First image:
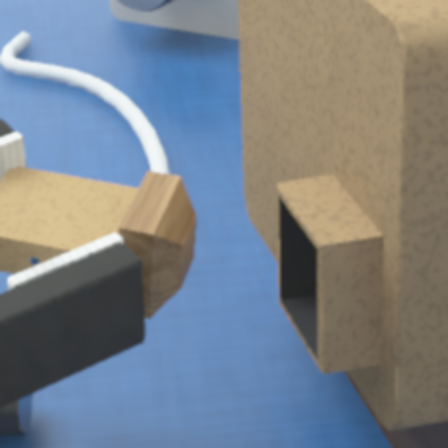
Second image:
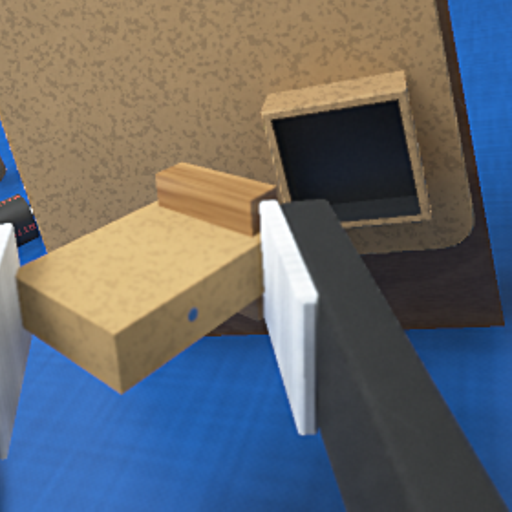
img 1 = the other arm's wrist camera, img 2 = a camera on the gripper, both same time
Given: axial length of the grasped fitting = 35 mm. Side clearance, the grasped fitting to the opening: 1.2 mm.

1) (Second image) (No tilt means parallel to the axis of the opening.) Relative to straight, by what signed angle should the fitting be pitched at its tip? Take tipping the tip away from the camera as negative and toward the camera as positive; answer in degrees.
-4°

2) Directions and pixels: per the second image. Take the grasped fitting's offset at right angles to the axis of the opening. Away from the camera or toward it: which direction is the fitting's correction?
Toward the camera.

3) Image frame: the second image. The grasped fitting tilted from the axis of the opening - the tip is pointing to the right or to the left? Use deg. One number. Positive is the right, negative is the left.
28

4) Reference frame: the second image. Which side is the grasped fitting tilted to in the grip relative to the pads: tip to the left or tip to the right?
right

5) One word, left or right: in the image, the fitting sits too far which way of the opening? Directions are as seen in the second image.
left

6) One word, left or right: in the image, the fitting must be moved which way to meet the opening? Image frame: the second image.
right

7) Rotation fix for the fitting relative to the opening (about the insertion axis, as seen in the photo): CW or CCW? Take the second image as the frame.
CCW

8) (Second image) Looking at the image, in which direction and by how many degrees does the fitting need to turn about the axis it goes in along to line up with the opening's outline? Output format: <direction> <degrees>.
counterclockwise 9
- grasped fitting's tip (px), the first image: [189, 252]
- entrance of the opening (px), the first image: [298, 276]
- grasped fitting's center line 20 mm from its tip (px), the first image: [74, 230]
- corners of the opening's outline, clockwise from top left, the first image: [278, 194], [317, 249], [318, 362], [280, 300]
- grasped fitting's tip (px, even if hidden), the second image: [248, 218]
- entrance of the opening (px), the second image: [345, 166]
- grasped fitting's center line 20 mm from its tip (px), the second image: [153, 274]
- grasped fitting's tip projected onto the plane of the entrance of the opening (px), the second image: [262, 177]
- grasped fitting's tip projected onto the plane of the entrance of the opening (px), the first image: [272, 239]
